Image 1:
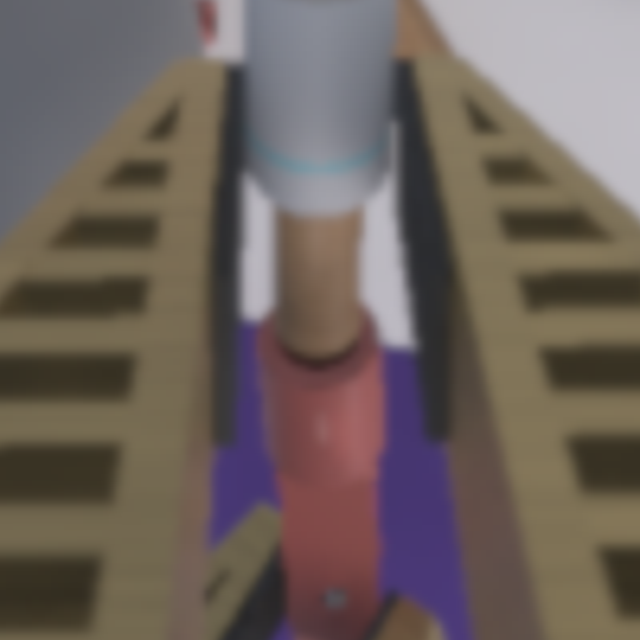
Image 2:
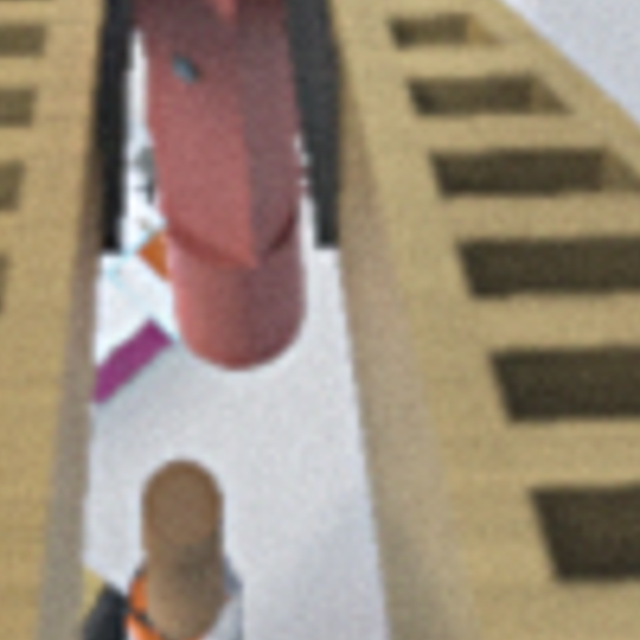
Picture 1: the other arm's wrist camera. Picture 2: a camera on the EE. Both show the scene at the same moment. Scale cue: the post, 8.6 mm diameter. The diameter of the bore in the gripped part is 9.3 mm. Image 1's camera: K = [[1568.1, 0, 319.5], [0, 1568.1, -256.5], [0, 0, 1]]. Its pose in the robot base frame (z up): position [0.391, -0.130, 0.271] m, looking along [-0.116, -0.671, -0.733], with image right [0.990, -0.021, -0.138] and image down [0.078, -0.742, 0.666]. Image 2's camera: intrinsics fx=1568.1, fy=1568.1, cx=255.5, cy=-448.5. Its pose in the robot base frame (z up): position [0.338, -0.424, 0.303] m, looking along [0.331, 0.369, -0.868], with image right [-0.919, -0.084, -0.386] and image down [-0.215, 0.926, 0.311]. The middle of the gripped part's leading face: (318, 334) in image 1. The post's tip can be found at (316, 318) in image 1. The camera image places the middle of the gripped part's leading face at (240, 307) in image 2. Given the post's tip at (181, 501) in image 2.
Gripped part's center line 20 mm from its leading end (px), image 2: (229, 182)
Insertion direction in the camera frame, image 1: [0.01, -0.86, -0.51]
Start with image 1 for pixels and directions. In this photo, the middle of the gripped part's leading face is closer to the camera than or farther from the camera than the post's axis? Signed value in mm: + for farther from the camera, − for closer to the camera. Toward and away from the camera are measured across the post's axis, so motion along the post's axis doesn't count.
12.0
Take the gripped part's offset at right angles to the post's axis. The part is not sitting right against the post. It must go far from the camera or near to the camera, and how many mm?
Near to the camera, by 12.0 mm.
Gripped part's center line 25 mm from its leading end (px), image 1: (327, 479)
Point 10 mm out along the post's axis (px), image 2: (179, 449)
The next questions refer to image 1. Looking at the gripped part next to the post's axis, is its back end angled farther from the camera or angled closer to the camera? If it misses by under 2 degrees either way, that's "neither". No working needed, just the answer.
neither
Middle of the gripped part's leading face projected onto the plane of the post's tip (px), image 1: (319, 223)
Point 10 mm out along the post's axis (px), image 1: (316, 385)
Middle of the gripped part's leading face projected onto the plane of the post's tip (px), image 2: (240, 401)
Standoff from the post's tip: 17.3 mm
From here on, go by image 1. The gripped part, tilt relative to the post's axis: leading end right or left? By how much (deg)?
3 degrees left
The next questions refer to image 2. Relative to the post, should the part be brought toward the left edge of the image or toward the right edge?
It should be brought toward the left edge.
